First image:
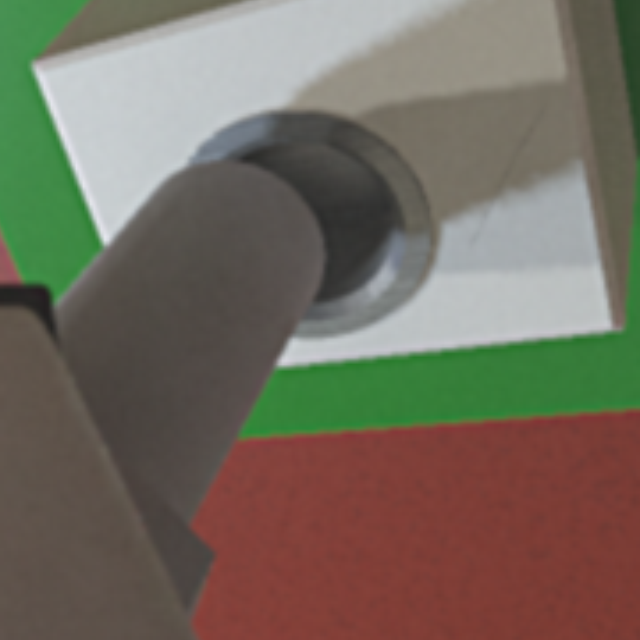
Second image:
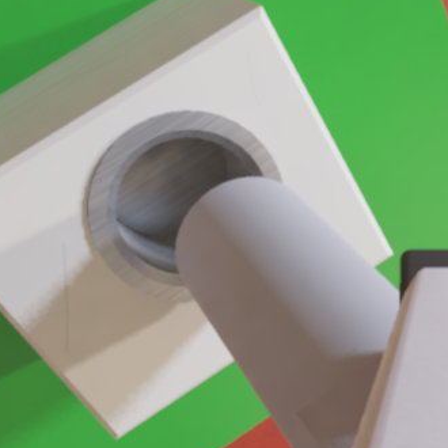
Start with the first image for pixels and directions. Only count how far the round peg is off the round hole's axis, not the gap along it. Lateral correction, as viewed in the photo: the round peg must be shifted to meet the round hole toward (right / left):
Right

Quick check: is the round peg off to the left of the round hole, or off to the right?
It's off to the left.

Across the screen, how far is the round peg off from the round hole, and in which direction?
8 mm to the left

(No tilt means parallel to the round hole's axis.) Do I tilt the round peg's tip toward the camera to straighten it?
Yes.

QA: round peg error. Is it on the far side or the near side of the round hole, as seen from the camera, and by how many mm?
Near side, 2 mm

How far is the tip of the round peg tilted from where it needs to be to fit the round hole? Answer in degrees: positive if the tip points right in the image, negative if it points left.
+3.8°
